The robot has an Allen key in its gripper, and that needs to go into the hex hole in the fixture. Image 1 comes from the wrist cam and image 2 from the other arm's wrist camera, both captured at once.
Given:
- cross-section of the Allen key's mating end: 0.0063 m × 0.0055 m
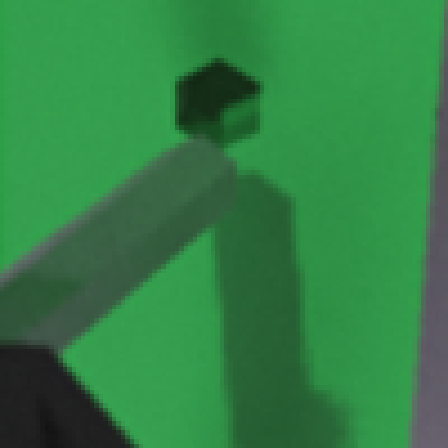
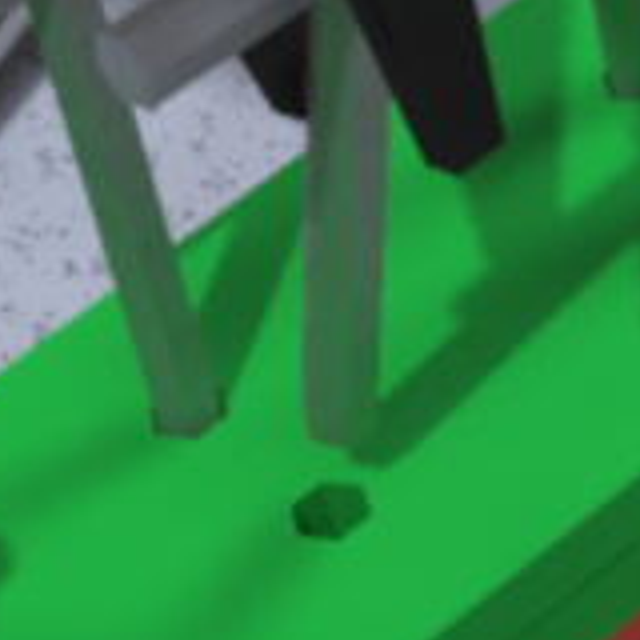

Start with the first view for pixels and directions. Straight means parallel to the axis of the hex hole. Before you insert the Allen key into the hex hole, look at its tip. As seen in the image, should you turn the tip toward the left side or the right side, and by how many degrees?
The left side, 14 degrees
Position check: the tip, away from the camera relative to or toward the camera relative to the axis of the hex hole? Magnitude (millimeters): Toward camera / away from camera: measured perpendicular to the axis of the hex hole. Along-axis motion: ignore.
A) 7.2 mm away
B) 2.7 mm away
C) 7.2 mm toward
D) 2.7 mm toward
B
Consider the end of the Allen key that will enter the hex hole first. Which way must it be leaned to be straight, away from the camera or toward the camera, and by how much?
Away from the camera, 7°
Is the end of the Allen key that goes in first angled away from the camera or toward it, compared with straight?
toward
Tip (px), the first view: (202, 176)
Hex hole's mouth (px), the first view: (217, 105)
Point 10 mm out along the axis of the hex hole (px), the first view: (200, 145)
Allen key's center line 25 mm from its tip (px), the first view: (44, 301)
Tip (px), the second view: (338, 421)
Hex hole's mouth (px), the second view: (331, 510)
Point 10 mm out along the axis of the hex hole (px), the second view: (307, 424)
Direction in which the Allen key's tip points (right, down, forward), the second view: [0.08, 0.60, 0.80]
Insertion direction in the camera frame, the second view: [0.27, 0.72, 0.65]
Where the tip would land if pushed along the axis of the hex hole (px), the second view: (357, 490)
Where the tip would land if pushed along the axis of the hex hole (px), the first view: (215, 144)
